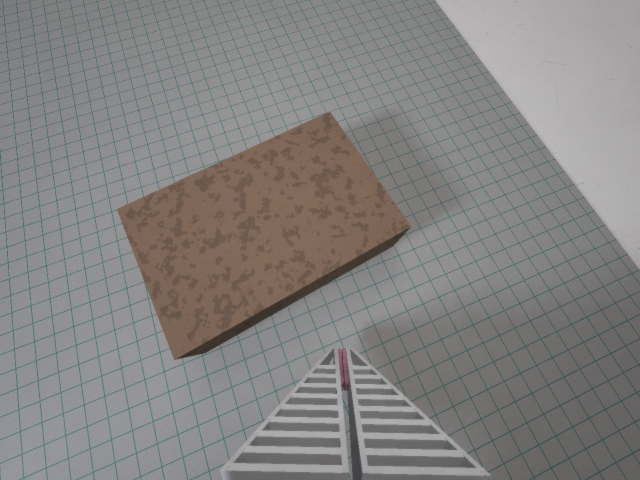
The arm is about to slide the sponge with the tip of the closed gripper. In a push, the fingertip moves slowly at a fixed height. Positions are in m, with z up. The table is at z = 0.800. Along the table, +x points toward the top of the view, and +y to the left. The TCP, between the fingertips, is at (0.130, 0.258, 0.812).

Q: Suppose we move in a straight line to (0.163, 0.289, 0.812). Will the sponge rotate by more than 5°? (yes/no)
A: yes
